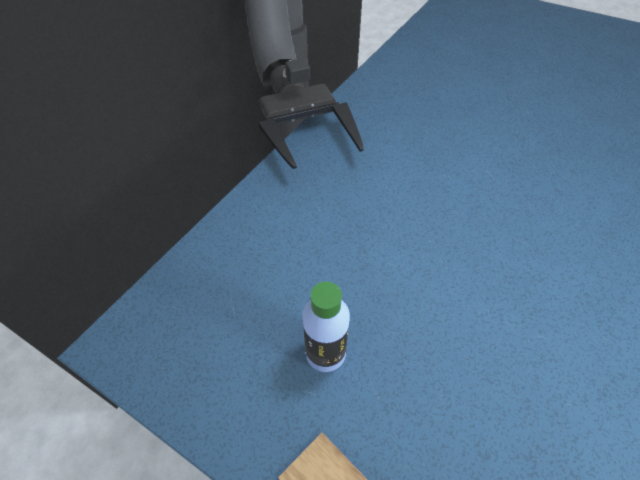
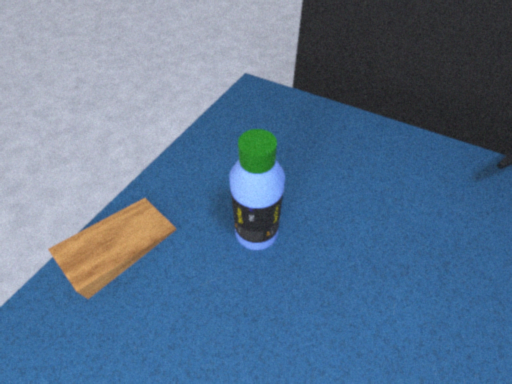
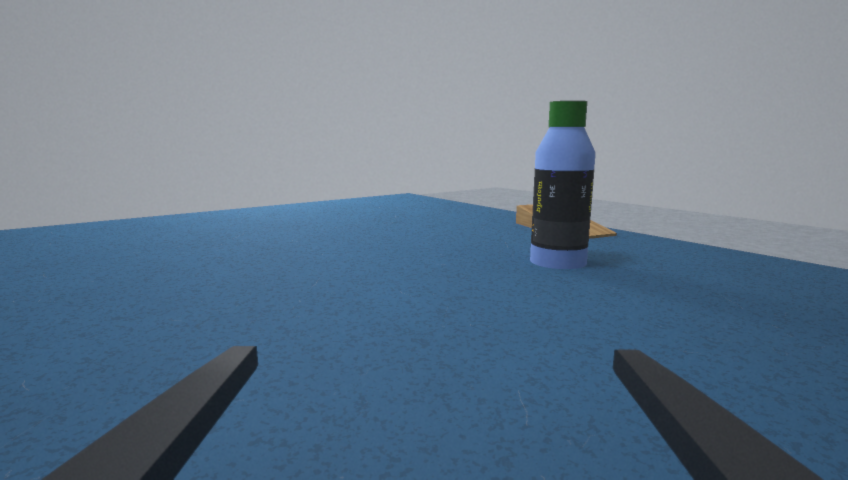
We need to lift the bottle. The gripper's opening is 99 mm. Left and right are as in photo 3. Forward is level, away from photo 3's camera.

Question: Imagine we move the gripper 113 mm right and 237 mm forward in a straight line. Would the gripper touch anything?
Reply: No
